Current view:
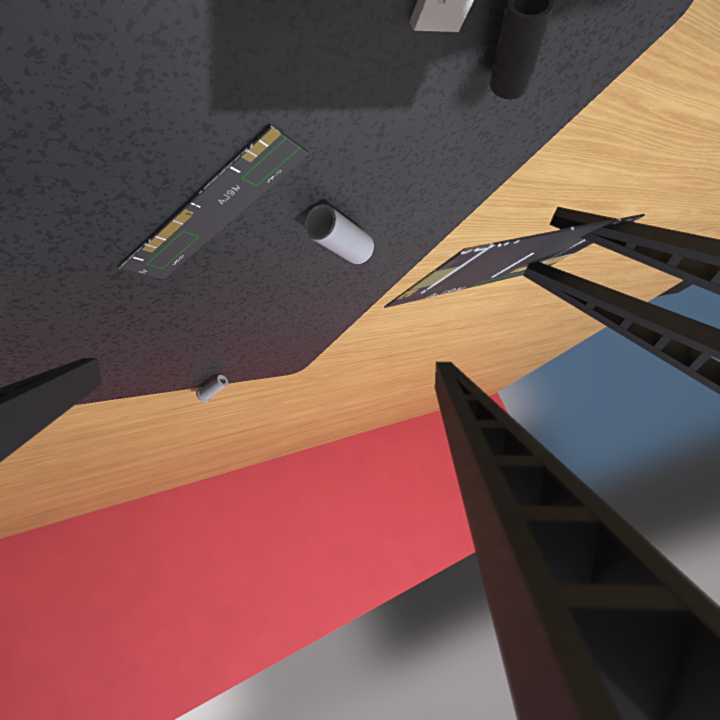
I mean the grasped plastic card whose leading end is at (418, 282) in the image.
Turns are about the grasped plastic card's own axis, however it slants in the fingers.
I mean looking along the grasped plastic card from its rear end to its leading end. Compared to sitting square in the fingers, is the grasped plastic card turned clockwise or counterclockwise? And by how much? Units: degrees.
counterclockwise, 30°

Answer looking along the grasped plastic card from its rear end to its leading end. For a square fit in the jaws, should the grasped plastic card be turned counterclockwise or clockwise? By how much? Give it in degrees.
clockwise, 30°

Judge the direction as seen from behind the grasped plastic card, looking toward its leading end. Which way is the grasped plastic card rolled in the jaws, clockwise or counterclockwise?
counterclockwise

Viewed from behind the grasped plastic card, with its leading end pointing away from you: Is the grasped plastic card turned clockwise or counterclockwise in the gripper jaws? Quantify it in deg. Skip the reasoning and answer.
counterclockwise, 30°
